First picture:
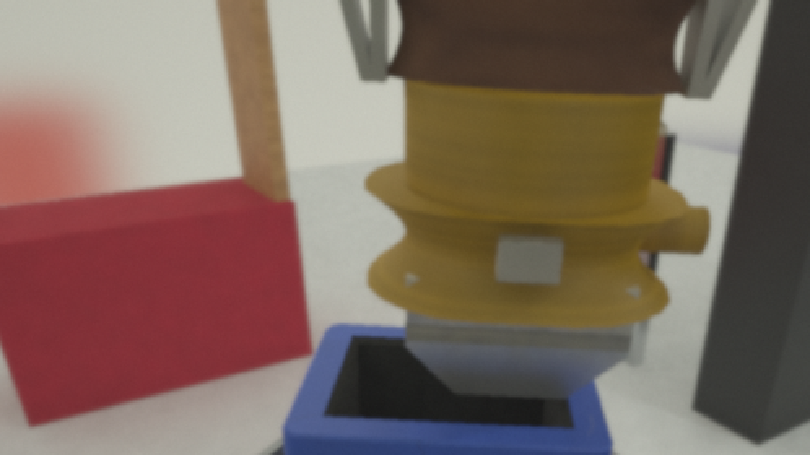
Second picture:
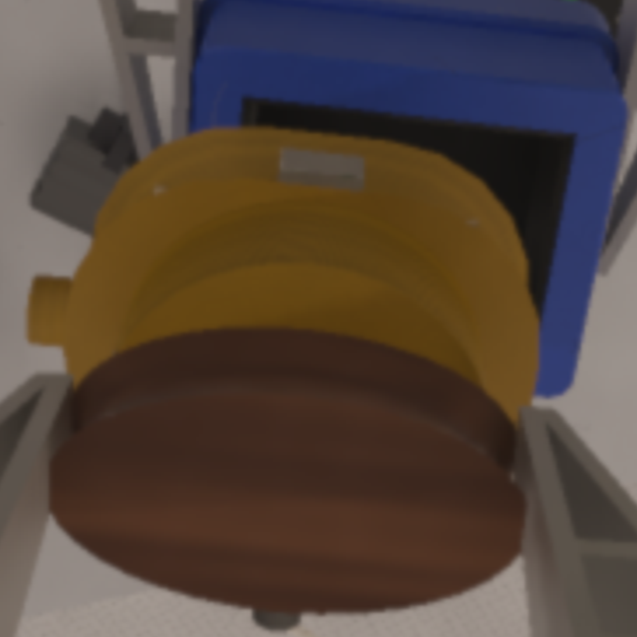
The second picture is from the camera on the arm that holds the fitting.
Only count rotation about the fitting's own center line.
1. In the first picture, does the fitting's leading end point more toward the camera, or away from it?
away
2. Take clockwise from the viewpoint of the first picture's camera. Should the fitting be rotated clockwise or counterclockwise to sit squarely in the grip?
counterclockwise
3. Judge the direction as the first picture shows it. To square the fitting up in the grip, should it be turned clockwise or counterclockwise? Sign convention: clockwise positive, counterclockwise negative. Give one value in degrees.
-2
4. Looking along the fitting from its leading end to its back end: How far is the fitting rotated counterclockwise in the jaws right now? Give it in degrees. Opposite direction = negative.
2
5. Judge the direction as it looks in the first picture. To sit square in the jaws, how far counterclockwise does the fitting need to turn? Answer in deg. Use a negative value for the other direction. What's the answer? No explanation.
2
